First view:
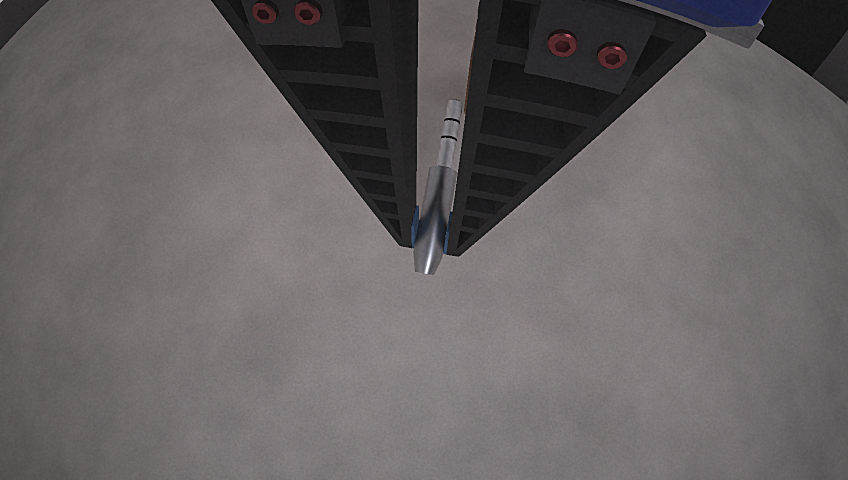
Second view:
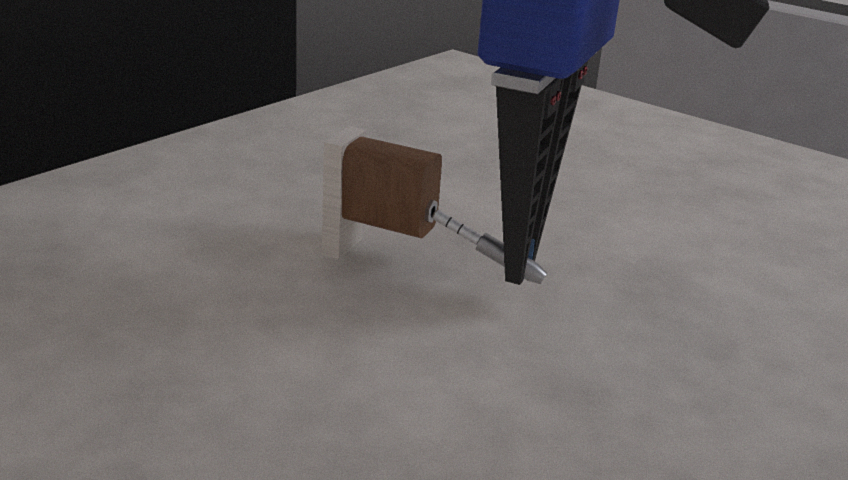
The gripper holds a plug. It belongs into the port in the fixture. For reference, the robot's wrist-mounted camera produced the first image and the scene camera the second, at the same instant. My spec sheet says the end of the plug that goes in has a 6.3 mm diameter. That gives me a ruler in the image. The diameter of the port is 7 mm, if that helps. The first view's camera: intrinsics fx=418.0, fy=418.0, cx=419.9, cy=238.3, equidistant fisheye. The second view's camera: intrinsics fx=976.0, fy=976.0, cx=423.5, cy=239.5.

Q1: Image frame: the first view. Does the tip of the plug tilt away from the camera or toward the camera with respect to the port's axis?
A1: toward
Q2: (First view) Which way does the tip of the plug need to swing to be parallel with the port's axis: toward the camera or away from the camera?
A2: away
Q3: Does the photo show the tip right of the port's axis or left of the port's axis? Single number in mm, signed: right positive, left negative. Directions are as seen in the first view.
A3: -16.9
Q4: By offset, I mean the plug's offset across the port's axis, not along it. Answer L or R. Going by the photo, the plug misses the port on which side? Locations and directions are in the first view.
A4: L
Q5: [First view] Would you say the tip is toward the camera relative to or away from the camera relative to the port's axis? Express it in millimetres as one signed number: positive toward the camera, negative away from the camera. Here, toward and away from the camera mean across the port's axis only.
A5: +7.4
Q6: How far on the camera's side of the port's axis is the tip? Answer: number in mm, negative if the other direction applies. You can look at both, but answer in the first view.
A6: +7.4
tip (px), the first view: (455, 101)
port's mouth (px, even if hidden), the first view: (495, 107)
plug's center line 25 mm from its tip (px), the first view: (445, 158)
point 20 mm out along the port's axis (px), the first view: (491, 142)
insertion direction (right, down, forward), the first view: [0.20, -0.89, 0.41]
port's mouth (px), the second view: (432, 211)
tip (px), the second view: (434, 213)
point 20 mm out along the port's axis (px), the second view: (465, 219)
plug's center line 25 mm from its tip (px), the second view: (472, 236)
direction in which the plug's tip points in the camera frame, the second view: [-0.84, -0.51, 0.16]
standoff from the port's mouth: 7.5 mm
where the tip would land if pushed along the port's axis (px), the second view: (422, 210)
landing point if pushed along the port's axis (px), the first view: (458, 88)
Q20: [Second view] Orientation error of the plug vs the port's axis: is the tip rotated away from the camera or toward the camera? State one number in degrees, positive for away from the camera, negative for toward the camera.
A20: -8.9
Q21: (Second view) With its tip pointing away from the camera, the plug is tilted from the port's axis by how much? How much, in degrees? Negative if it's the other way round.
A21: -8.9
